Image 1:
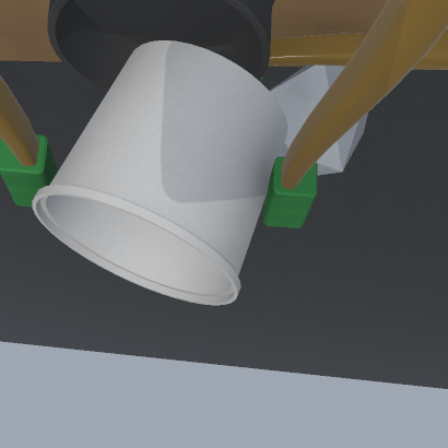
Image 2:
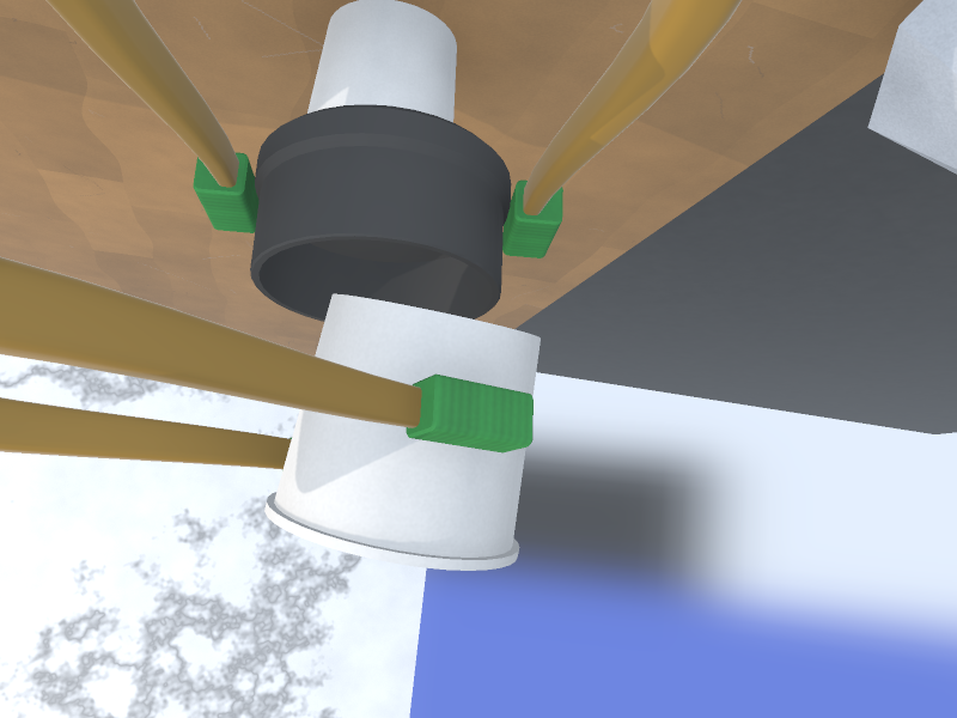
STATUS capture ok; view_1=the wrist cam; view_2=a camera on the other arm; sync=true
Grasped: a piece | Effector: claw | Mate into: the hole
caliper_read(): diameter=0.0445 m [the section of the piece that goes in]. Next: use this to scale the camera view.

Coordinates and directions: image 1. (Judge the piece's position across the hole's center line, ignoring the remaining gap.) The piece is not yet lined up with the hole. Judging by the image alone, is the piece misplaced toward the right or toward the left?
Toward the right
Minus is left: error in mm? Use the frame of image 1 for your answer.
13 mm
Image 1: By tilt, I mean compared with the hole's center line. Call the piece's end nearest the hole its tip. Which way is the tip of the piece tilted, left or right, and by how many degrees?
Right, 19 degrees
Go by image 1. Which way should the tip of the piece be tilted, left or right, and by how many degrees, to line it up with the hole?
Left, 19 degrees
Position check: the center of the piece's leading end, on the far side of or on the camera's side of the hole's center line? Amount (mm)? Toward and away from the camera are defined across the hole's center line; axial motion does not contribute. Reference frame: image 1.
Far side, 8 mm
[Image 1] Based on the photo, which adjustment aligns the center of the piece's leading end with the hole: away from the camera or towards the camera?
Towards
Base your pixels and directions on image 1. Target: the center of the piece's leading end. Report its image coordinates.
[208, 102]
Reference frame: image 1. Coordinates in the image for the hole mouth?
[160, 50]
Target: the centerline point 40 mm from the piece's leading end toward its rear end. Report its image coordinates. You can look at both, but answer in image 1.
[145, 234]
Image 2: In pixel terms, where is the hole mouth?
[377, 290]
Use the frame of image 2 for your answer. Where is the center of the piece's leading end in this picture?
[437, 317]
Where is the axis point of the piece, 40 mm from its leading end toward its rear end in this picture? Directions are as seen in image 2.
[398, 503]
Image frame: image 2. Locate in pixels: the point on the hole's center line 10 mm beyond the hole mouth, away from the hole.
[374, 333]
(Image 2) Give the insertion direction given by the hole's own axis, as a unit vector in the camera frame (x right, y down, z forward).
[0.04, -0.95, 0.30]
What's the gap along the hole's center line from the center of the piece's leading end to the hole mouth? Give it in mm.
8 mm
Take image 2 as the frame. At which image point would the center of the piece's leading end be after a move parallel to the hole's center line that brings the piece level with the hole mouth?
[439, 281]
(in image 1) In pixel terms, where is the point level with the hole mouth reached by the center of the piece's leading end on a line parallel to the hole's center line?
[209, 75]
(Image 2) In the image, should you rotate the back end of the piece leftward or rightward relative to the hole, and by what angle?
Rightward, 8°
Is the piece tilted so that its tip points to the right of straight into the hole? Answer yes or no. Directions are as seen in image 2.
yes
